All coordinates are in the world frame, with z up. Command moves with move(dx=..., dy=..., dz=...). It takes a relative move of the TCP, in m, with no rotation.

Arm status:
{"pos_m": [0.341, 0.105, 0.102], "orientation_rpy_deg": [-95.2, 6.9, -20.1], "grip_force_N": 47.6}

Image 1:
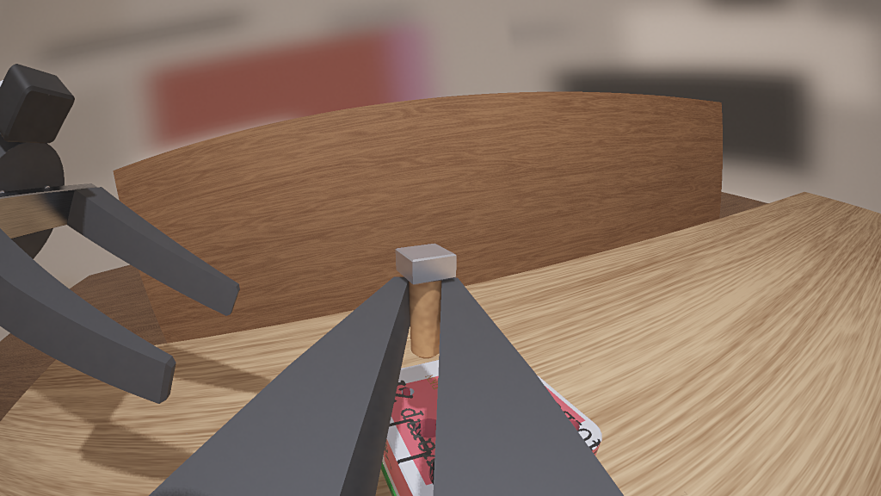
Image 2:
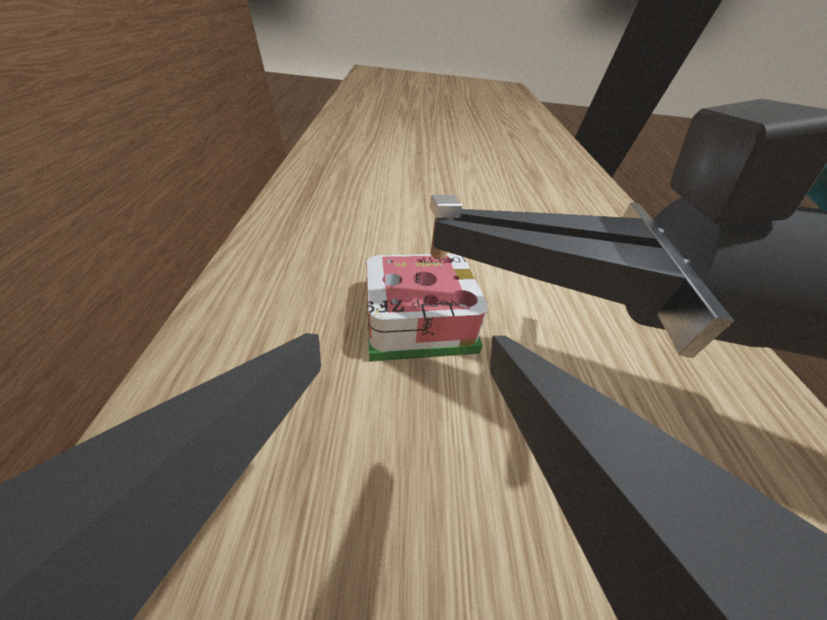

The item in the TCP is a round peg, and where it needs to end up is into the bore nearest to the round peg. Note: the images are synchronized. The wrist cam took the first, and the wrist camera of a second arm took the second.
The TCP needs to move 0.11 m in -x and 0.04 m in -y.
move(dx=-0.110, dy=-0.040, dz=0.000)
